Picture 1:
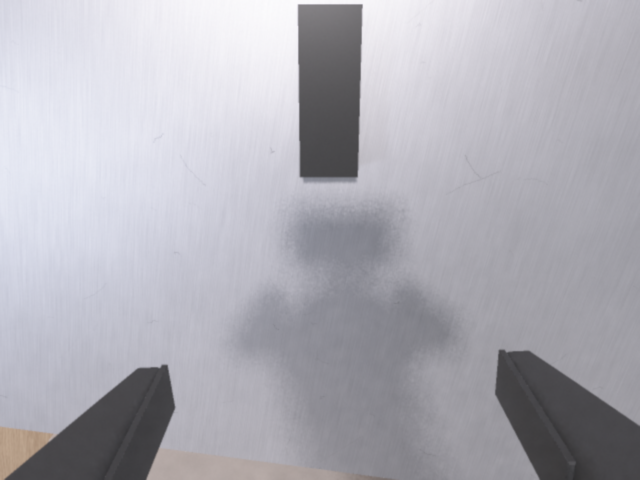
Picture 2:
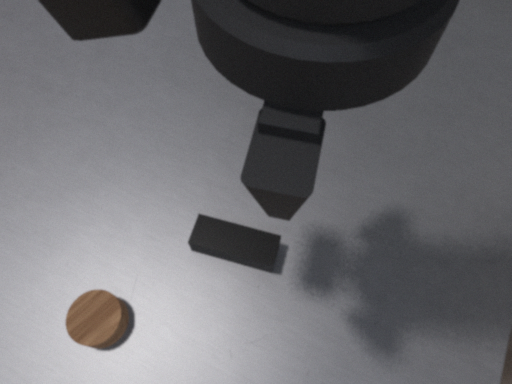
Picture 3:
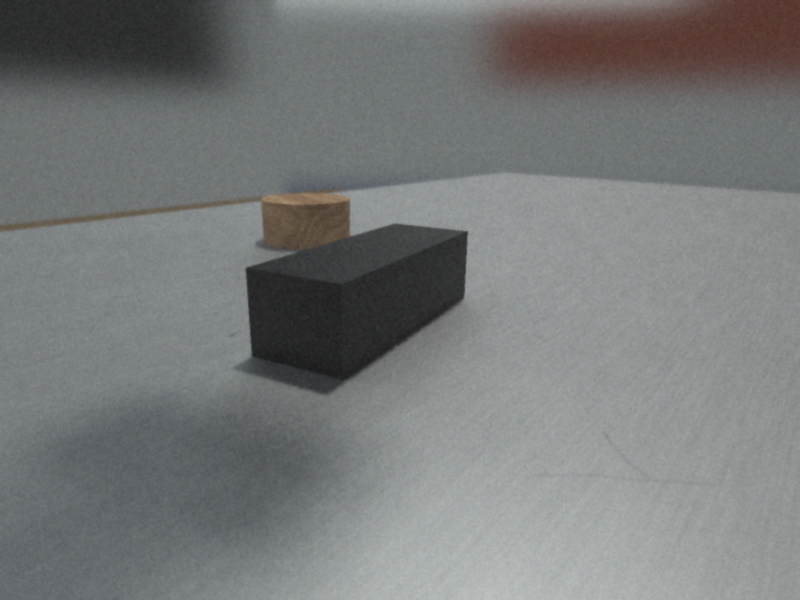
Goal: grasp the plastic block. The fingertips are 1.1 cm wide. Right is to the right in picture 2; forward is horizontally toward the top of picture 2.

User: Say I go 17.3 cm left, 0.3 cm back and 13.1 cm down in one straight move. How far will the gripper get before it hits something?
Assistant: All the way
